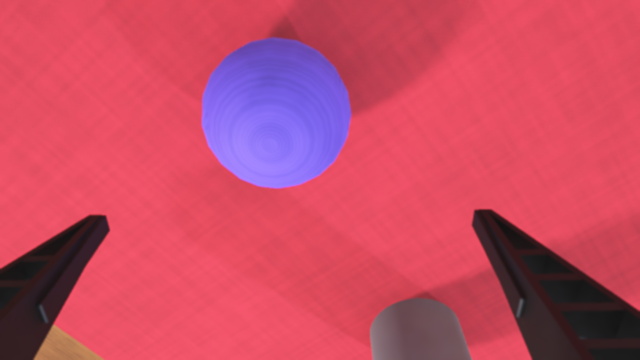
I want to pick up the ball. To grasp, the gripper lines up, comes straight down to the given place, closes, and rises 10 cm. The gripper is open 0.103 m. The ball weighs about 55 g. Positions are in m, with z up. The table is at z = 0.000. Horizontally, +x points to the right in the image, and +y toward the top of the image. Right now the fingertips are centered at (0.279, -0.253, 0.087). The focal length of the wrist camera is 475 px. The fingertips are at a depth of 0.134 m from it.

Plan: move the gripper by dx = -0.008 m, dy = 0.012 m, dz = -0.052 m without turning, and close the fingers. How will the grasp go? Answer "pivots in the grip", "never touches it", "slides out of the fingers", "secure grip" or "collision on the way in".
secure grip

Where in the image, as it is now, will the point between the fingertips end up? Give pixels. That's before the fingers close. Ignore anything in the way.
(275, 114)
